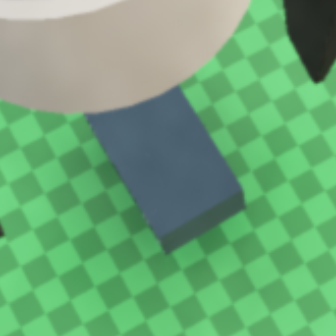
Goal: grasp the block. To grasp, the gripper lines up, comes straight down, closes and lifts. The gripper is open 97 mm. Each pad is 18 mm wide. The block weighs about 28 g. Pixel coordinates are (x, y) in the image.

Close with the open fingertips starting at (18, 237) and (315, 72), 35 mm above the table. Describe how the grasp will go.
The fingers miss it, and close on air.
